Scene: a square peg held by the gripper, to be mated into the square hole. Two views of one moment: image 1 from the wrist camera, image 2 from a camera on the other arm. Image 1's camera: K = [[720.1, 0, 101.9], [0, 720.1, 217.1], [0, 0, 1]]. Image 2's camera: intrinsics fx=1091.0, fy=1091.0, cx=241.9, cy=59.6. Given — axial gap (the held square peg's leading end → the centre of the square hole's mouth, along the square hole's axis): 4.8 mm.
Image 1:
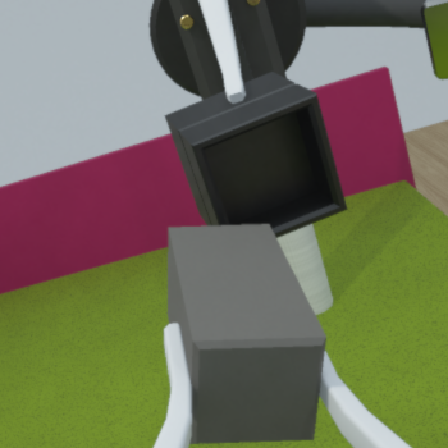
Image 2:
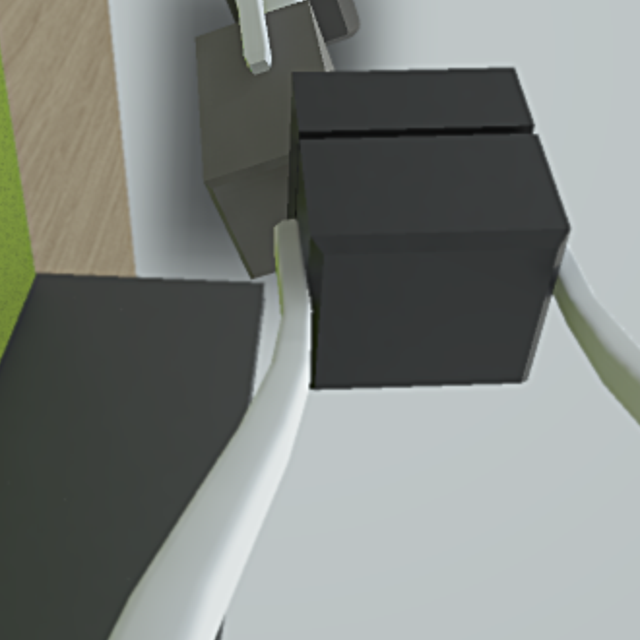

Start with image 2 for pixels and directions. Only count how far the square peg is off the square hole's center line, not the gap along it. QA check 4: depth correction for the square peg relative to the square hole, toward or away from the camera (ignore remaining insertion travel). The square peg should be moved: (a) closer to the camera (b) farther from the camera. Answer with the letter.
a
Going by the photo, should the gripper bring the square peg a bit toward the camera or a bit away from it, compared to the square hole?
A bit toward the camera, 16.7 mm.
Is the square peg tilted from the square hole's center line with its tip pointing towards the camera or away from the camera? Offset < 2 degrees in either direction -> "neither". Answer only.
towards
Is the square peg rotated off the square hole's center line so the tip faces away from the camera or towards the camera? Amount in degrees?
towards, 7 degrees
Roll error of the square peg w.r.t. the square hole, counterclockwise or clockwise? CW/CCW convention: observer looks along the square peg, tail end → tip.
clockwise
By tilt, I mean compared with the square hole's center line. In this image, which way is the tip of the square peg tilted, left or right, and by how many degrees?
Right, 3 degrees
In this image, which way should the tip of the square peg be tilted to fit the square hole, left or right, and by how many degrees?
Left, 3 degrees
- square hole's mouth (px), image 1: (272, 178)
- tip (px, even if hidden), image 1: (216, 267)
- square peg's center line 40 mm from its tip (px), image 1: (251, 380)
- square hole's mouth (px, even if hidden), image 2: (393, 147)
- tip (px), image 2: (294, 215)
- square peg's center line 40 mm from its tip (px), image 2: (271, 74)
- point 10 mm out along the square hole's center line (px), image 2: (383, 99)
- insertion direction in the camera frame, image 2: [0.04, 0.64, -0.77]
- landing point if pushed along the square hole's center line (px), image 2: (297, 239)
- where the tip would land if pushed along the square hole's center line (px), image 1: (210, 258)
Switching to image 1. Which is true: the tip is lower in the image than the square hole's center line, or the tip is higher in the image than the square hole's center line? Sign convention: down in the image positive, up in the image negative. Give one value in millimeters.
18.8
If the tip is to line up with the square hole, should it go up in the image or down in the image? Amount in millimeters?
up, 18.8 mm
